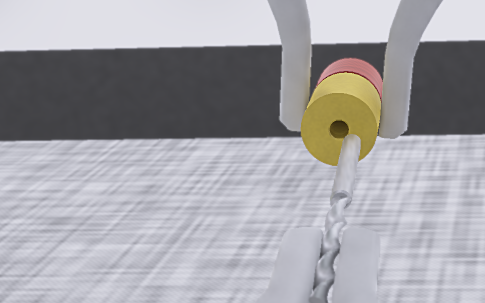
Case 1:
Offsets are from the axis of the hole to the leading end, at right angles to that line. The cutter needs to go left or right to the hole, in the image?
Left
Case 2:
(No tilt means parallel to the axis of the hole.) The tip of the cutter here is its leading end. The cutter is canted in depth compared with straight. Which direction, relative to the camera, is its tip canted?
Toward the camera
